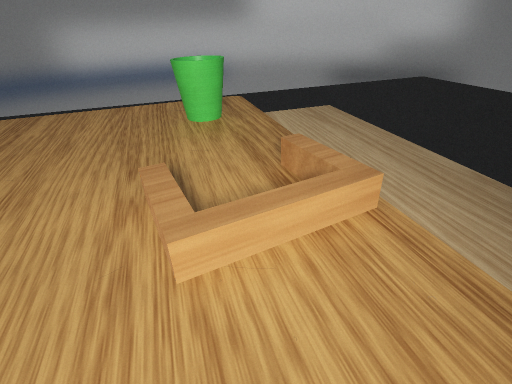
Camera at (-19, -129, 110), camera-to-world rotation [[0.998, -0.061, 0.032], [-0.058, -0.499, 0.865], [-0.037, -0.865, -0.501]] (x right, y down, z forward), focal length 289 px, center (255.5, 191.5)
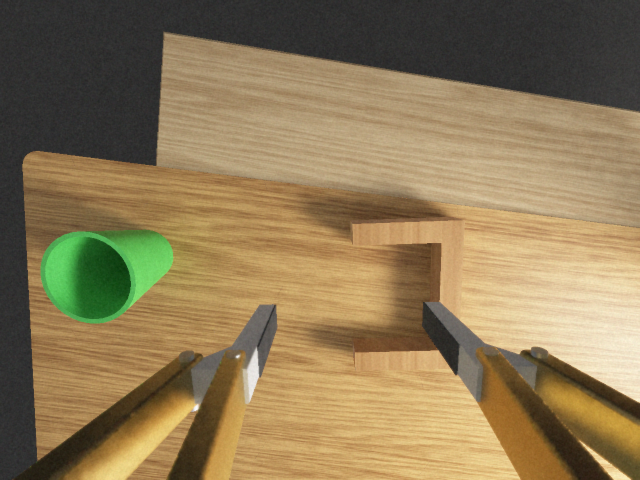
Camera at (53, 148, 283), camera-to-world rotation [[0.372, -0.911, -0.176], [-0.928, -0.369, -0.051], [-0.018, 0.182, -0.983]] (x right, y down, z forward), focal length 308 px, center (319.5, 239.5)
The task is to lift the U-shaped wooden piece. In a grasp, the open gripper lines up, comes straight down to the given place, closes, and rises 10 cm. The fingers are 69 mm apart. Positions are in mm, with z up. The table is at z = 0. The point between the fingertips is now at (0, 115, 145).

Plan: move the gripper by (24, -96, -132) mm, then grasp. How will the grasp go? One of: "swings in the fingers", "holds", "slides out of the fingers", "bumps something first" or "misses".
holds

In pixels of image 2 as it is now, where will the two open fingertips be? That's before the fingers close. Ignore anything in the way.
(408, 269) and (486, 267)
